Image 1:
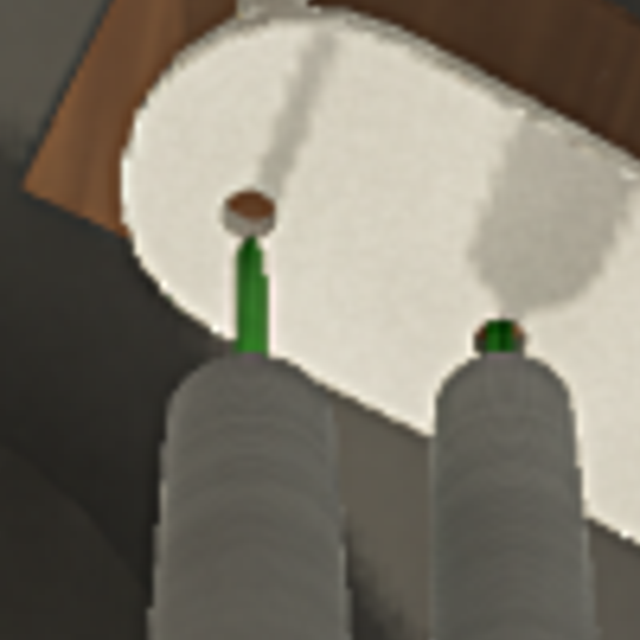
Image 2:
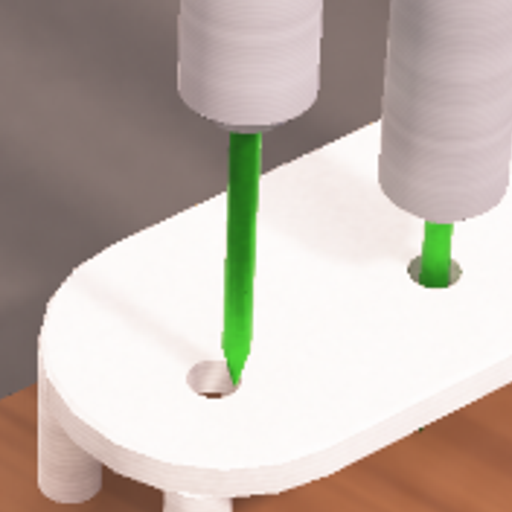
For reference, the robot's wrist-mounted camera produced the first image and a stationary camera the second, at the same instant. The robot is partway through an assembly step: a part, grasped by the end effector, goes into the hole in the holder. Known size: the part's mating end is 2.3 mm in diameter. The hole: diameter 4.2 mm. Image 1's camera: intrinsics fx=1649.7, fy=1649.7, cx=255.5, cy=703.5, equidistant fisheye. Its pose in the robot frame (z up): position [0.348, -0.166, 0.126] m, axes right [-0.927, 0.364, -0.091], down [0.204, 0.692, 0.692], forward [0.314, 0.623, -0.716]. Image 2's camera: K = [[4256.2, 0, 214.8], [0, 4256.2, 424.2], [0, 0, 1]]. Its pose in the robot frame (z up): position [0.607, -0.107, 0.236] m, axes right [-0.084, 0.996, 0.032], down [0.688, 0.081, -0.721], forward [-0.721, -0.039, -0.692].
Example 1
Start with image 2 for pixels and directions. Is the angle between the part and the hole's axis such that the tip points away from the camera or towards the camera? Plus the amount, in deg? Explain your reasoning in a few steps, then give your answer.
If it were straight, the part would be seen about 47° from end-on
It's seen about 53° from end-on
Its rear end leans 53 - 47 = 6° away from the camera, so its tip points towards the camera
Answer: towards, 6 degrees
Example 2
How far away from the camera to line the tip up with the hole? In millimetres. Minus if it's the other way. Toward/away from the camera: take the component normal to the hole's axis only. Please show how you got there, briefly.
Image 2: tip at (235, 383), hole at (214, 379)
Image 1: tip at (250, 236), hole at (249, 215)
Let g be the gap along the axis, d the offset away from image 2's camera, and s the offset to the right in image 2
s ≈ 1.6 mm
In image 2 it looks -0.3 mm out along the axis: 0.73 g + 0.68 d = -0.3
In image 1 it looks 1.5 mm out along the axis: 0.46 g - 0.51 d + 0.73 s = 1.5
Solving: g = 0.1 mm, d = -0.6 mm
Answer: 0.6
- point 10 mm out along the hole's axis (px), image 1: (234, 282)
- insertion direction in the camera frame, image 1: [0.09, -0.69, 0.72]
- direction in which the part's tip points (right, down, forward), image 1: [0.00, -0.66, 0.75]
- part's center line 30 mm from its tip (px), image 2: (249, 41)
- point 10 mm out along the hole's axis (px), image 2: (218, 278)
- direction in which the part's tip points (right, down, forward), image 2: [-0.03, 0.79, 0.61]
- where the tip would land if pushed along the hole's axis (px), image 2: (235, 385)
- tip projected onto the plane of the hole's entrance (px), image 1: (250, 235)
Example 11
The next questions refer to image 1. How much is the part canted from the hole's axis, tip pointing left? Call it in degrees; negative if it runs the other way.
5
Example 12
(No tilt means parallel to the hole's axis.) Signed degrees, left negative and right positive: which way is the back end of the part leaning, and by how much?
+5°
